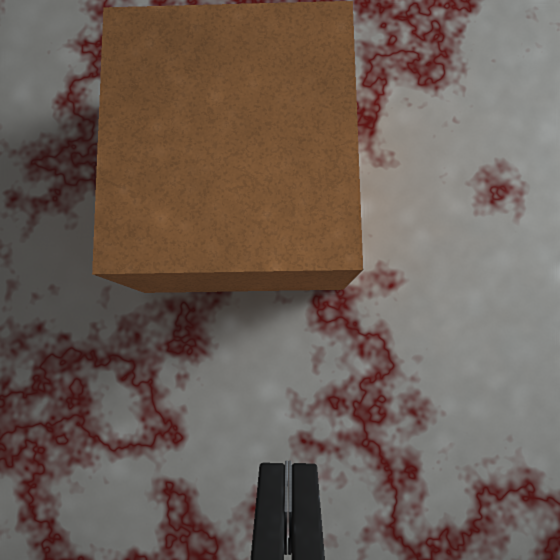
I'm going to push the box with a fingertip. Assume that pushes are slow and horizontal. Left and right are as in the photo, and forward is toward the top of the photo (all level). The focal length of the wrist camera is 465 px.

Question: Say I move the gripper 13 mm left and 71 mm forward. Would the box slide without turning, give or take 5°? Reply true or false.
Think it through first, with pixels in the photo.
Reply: The push goes from (288, 480) to (240, 213).
In the photo, it goes mostly up.
The center of mass is at (236, 163). Projected to the push's height, it's at (229, 140).
The push's line passes through the center of mass.
Pushing up, through the center of mass, slides it with almost no turn.
Answer: true
